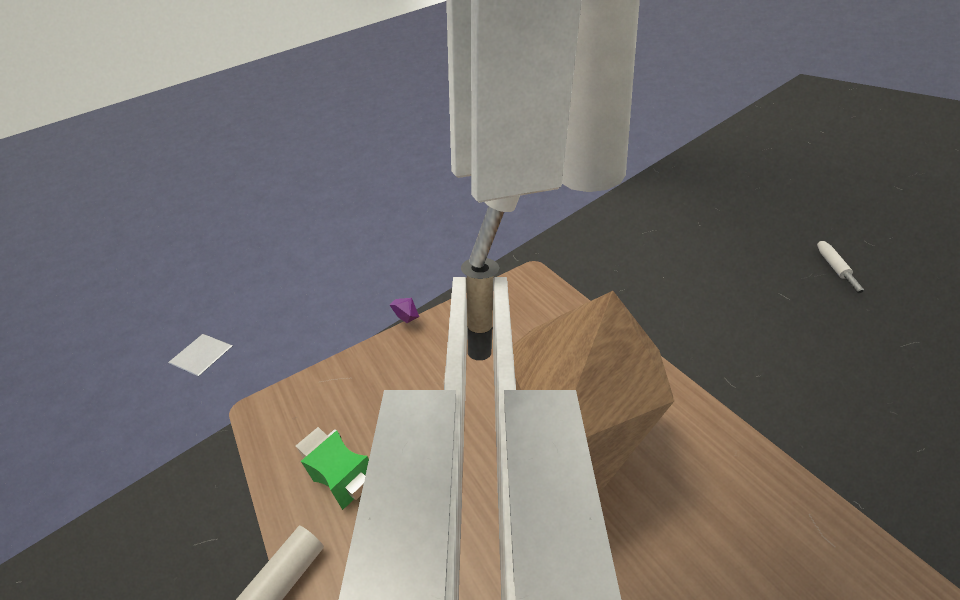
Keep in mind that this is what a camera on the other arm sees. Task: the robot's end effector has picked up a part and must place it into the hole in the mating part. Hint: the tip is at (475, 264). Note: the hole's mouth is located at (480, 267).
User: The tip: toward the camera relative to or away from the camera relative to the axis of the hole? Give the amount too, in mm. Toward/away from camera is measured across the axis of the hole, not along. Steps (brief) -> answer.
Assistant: Tip at (475, 264), hole at (480, 267)
Gap along the axis ≈ 2.1 mm
Pushed straight in, it lands at (475, 271)
Its miss has a component of 3.3 px toward the camera
Scale that way ≈ 2.19 px/mm
Offset = 3.3 / 2.19 = 1.5 mm
=> 1.5 mm toward
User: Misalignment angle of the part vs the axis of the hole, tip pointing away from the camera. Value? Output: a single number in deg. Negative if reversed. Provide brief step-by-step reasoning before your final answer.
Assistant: Tip at (475, 264)
10 mm back along its center line: (488, 231)
If it were straight, that would be at (475, 229)
The difference has a component of 0.3 px toward the camera
At about 2.08 px/mm, that's 0.3 / 2.08 = 0.1 mm
Its back end leans asin(0.1 / 10) = 1° that way, so its tip points away from the camera
=> +1
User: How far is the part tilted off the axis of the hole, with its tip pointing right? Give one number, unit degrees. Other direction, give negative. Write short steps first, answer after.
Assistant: Tip at (475, 264)
10 mm back along its center line: (488, 231)
If it were straight, that would be at (475, 229)
The difference has a component of 12.4 px right
At about 4.16 px/mm, that's 12.4 / 4.16 = 3.0 mm
Its back end leans asin(3.0 / 10) = 17° that way, so its tip points left
=> -17
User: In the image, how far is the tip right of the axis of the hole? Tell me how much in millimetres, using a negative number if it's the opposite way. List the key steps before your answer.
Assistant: Tip at (475, 264), hole at (480, 267)
Gap along the axis ≈ 2.1 mm
Pushed straight in, it lands at (475, 271)
Its miss has a component of 4.4 px left
Scale that way ≈ 3.92 px/mm
Offset = 4.4 / 3.92 = 1.1 mm
=> -1.1
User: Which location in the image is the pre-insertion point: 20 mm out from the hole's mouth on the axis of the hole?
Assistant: (480, 196)
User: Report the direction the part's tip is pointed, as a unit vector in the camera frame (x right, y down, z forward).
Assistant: [-0.30, 0.75, 0.59]
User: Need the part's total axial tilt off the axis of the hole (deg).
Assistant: 17
